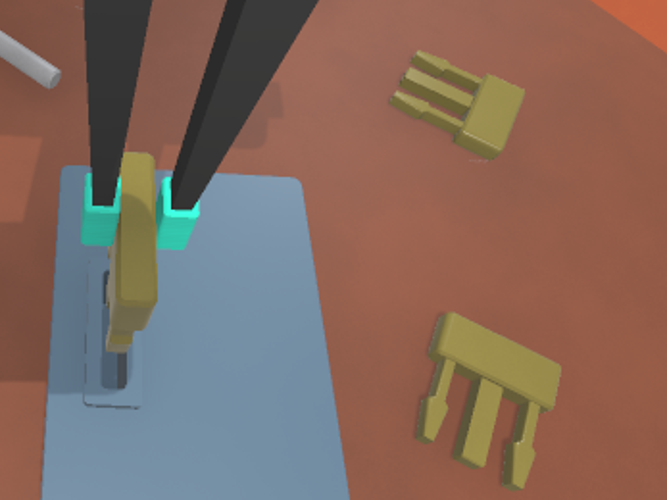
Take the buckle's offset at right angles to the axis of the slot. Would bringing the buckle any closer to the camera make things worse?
No

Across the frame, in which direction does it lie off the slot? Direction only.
left

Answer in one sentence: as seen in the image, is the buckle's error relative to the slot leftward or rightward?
Its error is leftward.
